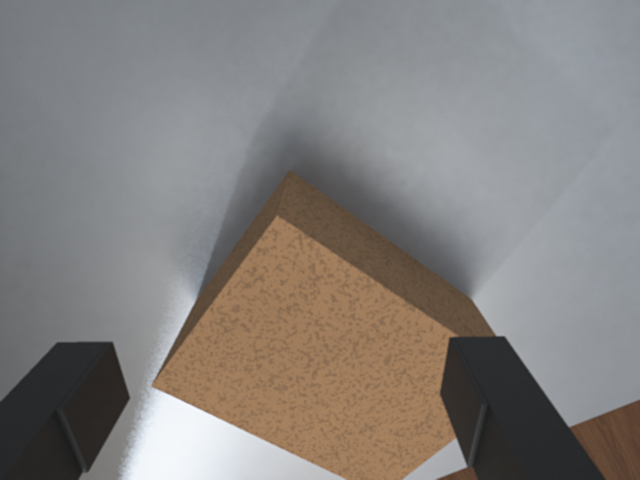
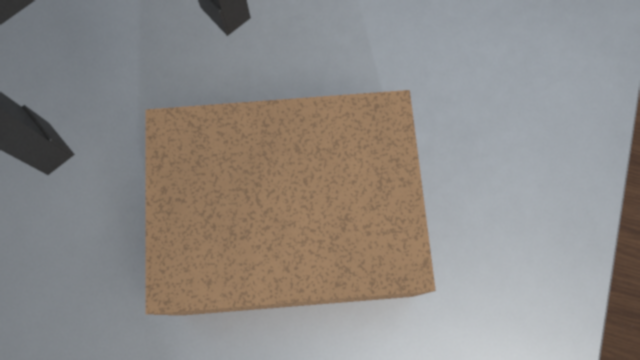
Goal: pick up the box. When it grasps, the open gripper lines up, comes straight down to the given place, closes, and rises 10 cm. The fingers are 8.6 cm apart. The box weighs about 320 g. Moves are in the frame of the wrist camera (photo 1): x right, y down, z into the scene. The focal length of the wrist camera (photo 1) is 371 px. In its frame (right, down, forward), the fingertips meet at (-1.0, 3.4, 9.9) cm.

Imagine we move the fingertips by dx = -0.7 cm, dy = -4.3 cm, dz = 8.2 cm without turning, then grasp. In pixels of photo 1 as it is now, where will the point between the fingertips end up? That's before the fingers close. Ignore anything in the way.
(286, 223)

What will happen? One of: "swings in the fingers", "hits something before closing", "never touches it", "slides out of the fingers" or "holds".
slides out of the fingers

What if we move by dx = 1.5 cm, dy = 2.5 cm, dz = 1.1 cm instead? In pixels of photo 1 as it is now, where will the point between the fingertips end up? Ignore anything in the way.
(338, 439)

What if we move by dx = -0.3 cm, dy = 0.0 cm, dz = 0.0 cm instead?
(272, 369)
